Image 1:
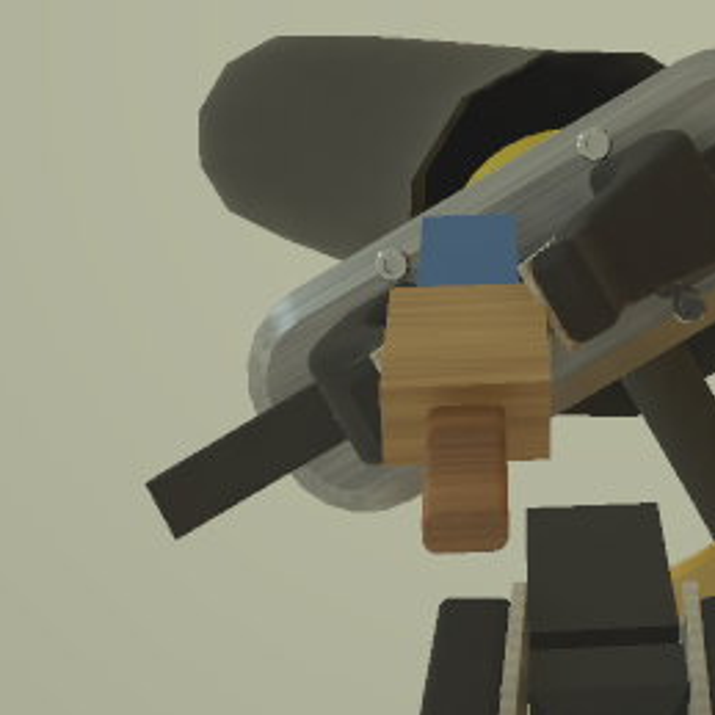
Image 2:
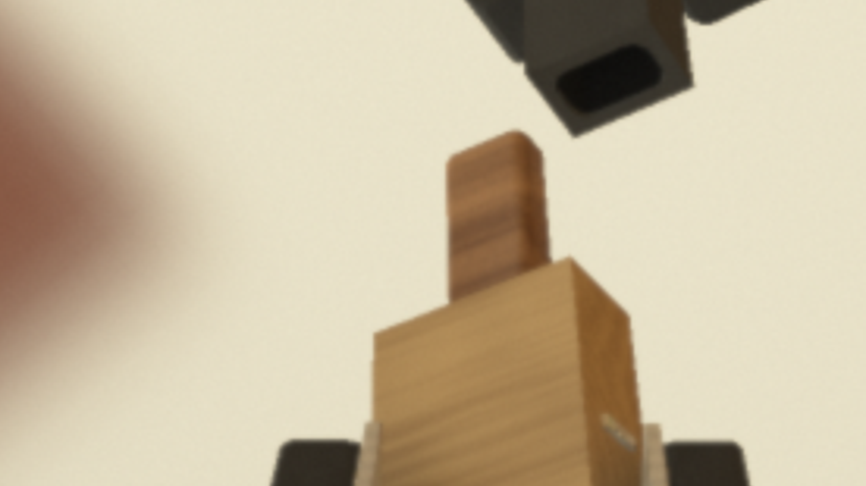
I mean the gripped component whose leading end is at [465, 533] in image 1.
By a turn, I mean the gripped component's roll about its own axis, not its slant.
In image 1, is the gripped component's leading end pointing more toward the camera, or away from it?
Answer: Toward
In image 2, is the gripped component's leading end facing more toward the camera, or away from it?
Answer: Away
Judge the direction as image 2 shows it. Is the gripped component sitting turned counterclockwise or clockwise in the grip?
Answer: Counterclockwise
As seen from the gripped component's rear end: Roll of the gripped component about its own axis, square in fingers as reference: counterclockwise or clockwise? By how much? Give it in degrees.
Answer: 30.6 degrees counterclockwise
